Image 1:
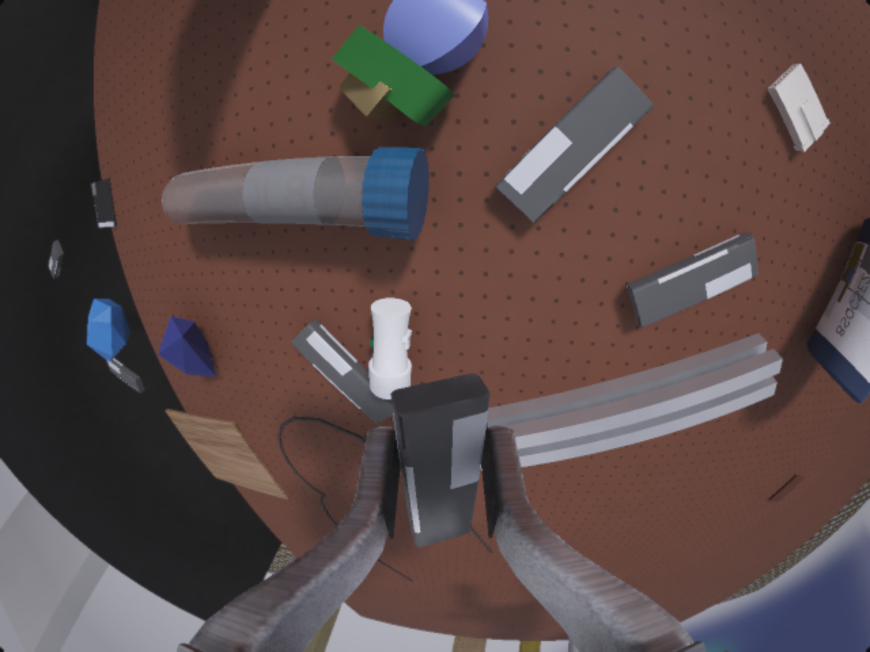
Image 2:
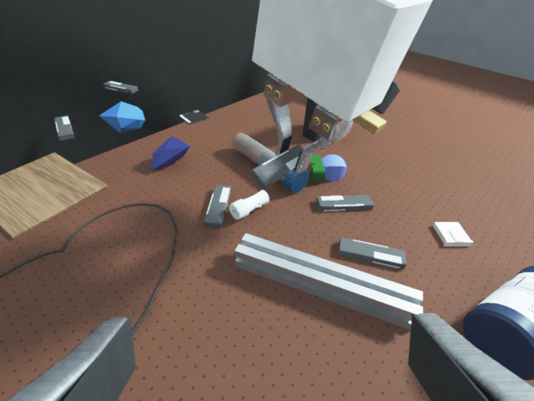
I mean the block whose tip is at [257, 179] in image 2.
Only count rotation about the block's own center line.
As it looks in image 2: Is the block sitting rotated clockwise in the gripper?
yes

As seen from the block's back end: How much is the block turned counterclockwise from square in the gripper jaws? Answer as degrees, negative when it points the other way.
18.0
